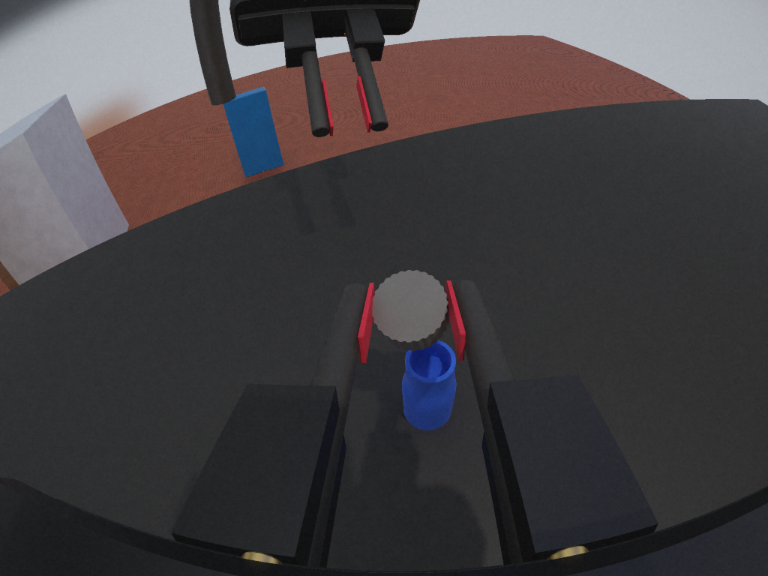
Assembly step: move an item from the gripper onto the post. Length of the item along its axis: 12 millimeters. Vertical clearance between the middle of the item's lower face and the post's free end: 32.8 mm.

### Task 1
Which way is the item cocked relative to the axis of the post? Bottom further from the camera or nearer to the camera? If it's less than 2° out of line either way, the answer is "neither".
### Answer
Further
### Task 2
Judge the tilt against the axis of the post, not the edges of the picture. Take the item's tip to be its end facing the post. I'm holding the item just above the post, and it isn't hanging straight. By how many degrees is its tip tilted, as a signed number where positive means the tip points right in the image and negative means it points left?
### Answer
7°
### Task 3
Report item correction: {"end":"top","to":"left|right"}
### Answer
{"end":"top","to":"right"}
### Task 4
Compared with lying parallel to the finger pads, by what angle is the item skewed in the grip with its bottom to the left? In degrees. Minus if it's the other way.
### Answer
-7
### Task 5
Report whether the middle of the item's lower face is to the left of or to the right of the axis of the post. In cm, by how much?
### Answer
0.73 cm left
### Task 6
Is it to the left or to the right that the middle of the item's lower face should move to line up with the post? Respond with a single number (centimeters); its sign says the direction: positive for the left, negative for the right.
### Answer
-0.73
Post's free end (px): (430, 359)
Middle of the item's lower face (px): (413, 316)
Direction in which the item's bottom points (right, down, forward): [0.19, 0.41, 0.89]
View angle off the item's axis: 21°
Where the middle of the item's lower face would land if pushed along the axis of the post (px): (414, 360)
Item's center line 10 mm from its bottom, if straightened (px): (413, 299)
